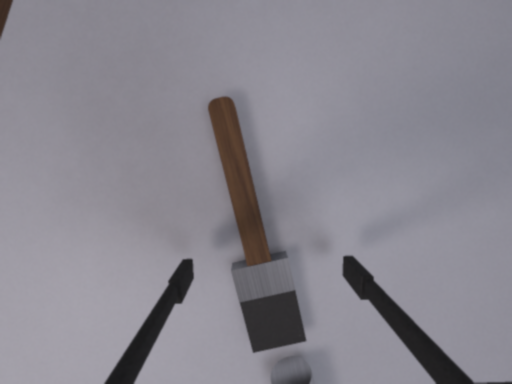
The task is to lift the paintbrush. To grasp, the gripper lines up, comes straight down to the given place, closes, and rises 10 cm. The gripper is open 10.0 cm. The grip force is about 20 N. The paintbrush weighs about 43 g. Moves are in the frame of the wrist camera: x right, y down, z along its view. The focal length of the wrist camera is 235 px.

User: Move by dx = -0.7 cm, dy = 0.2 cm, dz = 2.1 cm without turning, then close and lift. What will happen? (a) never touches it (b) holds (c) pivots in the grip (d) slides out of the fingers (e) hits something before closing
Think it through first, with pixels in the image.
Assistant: Open fingertips: (191, 262) and (322, 260)
Their height above the table: 0.5 cm
Way in: clear.
The fingers overlap it by 0.8 cm from their tips.
Width at the pads: 4.4 cm
Once gripped, the pads press on it about 5° from head-on.
Weight: about 43 g
Center of mass: (257, 253), 0.8 cm horizontally from the middle of where it's gripped
The pads can hold that.
Answer: b

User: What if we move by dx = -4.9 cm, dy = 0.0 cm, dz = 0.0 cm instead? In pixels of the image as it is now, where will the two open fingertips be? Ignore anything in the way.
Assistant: (120, 268) and (269, 265)

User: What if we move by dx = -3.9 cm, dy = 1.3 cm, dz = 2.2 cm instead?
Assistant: (150, 276) and (281, 273)
